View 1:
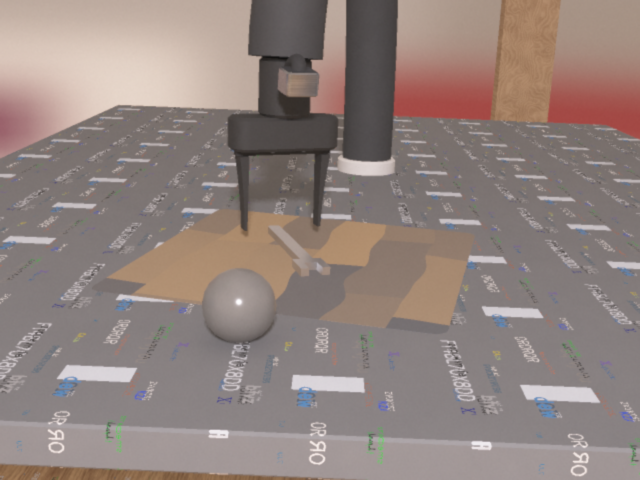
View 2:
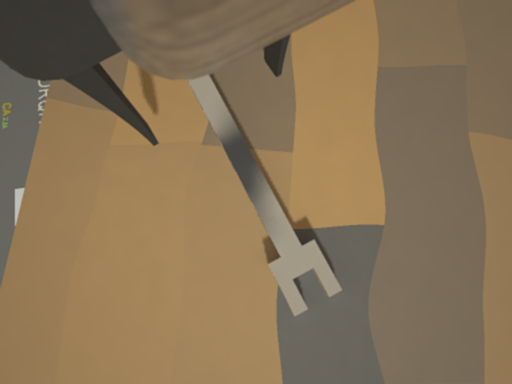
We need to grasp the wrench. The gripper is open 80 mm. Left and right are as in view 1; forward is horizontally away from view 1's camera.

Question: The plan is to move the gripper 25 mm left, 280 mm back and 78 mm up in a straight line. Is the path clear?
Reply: Yes.
